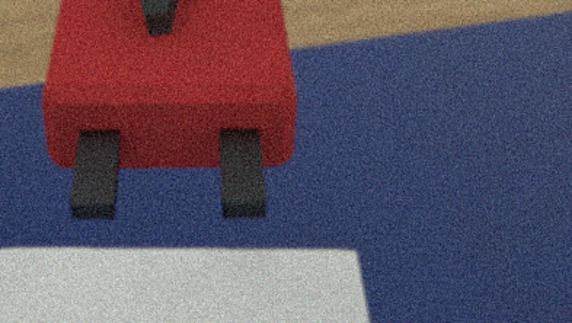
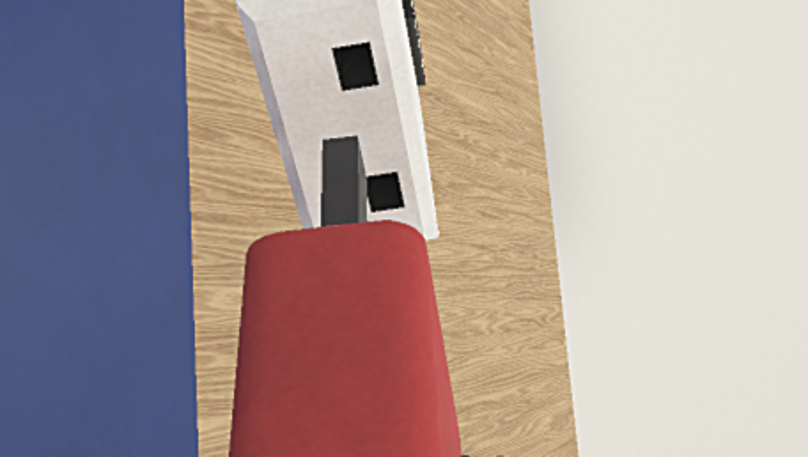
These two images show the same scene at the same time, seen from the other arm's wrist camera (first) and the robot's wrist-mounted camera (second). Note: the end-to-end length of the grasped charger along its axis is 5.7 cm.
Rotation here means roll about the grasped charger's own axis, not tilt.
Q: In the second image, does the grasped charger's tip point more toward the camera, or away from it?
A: Away
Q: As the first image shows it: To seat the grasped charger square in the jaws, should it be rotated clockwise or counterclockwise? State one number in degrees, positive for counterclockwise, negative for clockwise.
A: +8
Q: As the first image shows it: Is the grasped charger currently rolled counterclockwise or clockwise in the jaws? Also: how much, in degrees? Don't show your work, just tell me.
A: 8° clockwise
